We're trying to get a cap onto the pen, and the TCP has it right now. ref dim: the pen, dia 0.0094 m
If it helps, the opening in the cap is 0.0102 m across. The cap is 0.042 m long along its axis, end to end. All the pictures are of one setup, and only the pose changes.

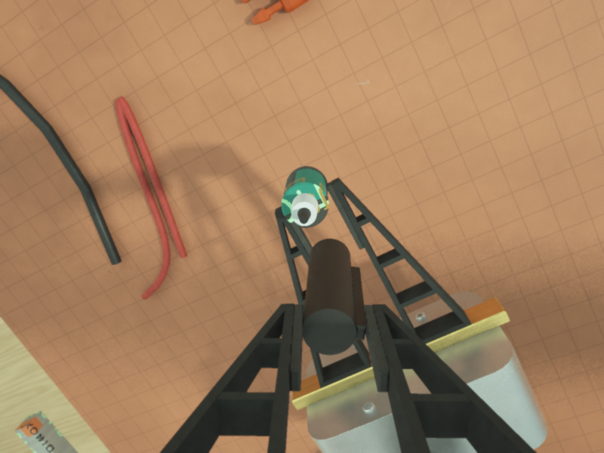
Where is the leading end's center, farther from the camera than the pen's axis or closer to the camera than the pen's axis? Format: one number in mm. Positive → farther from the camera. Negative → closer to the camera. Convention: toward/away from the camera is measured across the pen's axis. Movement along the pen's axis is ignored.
+8.5
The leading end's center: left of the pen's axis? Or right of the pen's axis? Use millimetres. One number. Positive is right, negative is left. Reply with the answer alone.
+8.5
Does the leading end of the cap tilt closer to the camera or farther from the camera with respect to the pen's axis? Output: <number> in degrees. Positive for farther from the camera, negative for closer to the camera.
-3
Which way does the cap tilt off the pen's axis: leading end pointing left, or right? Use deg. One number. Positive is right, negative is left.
+1

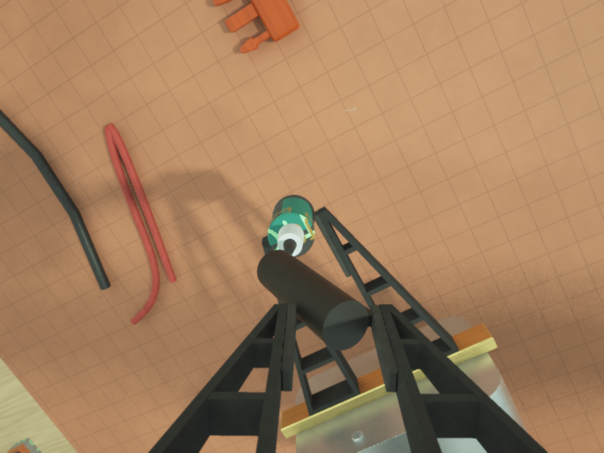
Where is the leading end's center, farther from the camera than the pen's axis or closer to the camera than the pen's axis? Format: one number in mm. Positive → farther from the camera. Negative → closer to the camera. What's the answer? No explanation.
+2.1
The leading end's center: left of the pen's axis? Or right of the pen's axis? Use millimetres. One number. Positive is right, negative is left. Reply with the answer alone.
-3.3
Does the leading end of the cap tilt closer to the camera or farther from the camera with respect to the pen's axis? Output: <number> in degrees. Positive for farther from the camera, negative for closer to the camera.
+5
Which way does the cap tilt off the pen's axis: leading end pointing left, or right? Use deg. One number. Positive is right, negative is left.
-27
